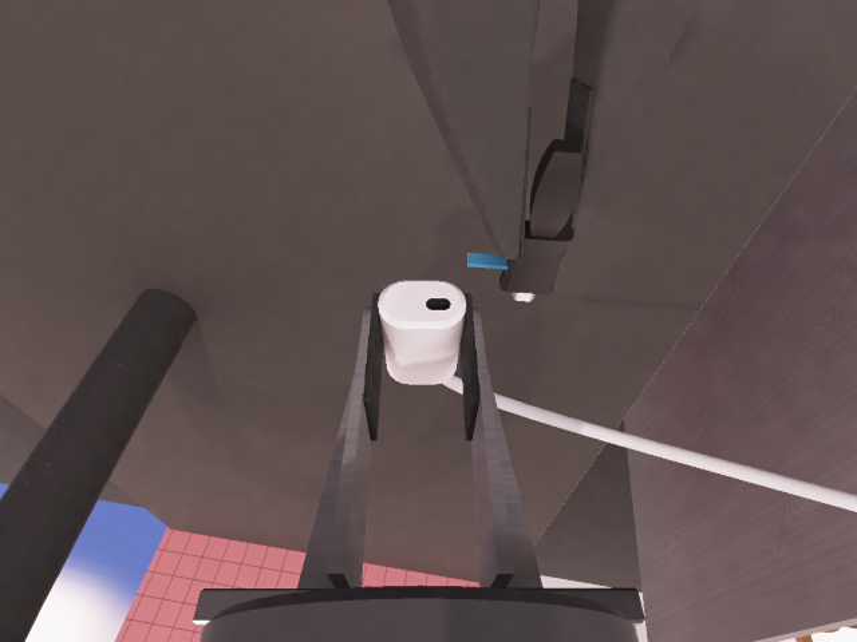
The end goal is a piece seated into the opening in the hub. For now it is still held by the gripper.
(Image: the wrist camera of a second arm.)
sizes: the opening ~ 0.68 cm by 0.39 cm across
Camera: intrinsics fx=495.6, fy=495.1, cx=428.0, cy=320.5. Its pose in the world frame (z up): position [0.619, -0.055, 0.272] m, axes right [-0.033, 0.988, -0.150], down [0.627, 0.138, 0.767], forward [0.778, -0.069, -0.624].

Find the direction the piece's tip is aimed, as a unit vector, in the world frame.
[0.99, 0.00, -0.10]

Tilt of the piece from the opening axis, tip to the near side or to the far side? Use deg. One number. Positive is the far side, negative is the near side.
-4

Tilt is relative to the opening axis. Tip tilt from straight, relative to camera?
4° toward the camera.

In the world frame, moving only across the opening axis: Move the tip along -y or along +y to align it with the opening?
-y

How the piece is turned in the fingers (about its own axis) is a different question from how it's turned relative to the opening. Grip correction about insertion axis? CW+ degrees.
-30°

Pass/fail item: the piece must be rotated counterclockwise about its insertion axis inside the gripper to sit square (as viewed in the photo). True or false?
True

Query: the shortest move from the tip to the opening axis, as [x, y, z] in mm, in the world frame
[0.7, -22.0, 4.9]

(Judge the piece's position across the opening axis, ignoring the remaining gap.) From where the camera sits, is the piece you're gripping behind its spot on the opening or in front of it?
Behind

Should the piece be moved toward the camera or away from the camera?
toward the camera
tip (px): (522, 296)
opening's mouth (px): (438, 304)
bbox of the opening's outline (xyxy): [425, 297, 450, 310]
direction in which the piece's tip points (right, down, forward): [-0.02, 0.54, 0.84]
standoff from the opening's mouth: 0.18 cm
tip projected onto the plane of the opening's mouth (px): (521, 300)
